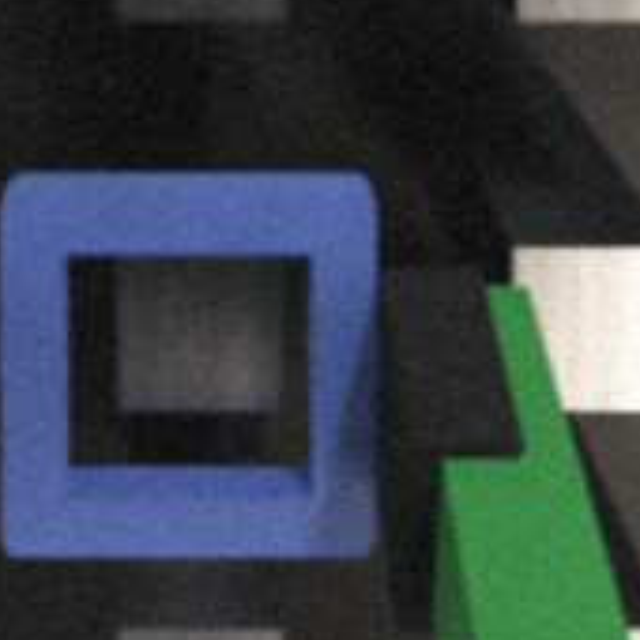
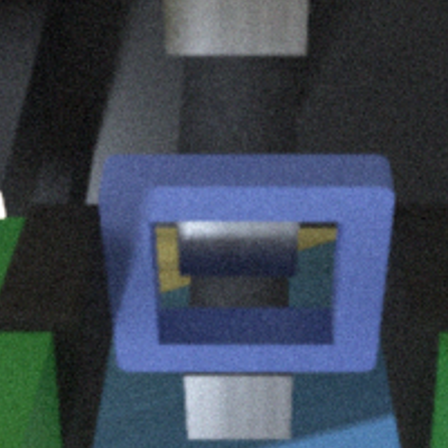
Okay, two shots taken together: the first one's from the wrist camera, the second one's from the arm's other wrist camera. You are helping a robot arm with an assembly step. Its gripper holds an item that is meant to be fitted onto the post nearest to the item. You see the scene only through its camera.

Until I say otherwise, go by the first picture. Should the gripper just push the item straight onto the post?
Yes. It's lined up and straight, so push it straight on.
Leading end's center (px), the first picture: (188, 348)
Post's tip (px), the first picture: (200, 329)
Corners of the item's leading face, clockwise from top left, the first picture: (6, 172), (370, 172), (367, 523), (8, 523)
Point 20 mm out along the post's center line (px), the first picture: (202, 478)
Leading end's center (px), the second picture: (246, 250)
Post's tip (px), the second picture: (237, 236)
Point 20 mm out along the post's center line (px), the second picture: (235, 431)
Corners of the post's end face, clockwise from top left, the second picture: (174, 193), (300, 193), (296, 276), (179, 276)
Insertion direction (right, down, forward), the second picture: [0.00, -0.59, 0.81]
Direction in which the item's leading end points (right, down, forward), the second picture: [0.00, -0.59, 0.81]
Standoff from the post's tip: 2.1 mm
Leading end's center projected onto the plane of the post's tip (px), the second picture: (246, 233)
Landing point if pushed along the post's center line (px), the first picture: (188, 335)
